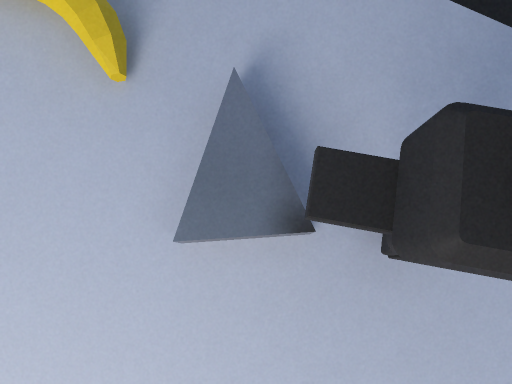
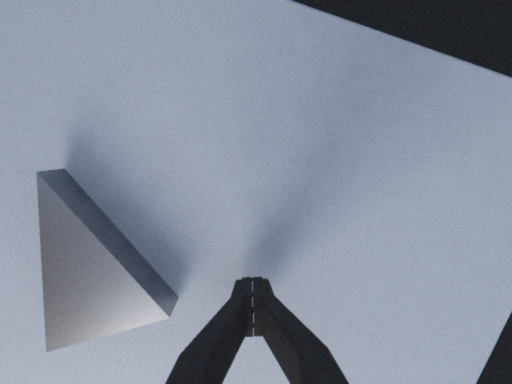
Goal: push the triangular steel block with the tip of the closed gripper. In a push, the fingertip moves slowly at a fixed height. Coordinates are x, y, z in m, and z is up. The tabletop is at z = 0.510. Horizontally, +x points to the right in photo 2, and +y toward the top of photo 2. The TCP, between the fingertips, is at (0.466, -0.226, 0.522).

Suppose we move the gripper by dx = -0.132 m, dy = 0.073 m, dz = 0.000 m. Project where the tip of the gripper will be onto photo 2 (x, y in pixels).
(18, 181)

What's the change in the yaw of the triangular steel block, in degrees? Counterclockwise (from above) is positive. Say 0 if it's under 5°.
20

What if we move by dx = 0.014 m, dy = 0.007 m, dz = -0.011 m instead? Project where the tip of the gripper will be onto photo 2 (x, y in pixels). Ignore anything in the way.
(273, 276)

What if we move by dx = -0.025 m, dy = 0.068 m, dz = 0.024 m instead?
(202, 197)

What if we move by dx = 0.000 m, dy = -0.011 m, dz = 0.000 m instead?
(252, 311)
